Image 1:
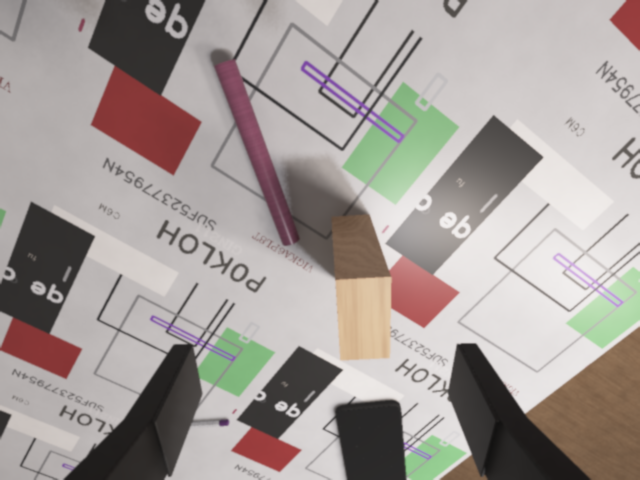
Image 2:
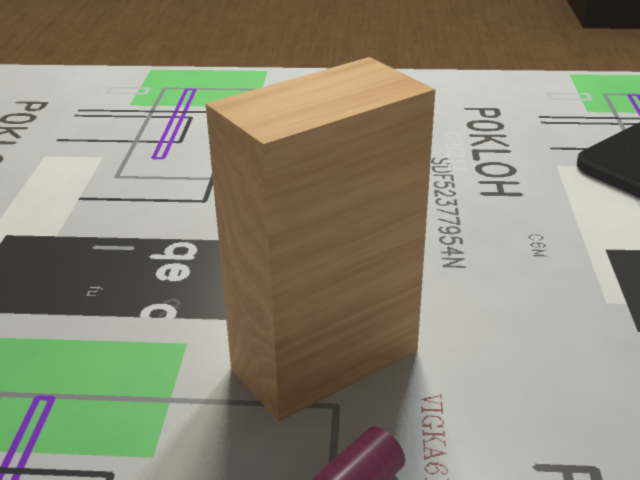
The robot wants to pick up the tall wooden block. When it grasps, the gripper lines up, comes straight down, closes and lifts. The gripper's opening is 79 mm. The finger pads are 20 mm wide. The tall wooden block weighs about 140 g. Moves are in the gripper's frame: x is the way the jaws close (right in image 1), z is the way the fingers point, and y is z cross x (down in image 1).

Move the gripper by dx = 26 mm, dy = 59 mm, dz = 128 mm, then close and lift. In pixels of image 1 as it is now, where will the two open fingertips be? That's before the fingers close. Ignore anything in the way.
(304, 298) and (416, 298)

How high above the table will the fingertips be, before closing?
83 mm

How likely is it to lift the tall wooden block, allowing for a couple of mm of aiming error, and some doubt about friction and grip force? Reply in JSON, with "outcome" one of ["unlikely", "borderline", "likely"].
{"outcome": "likely"}
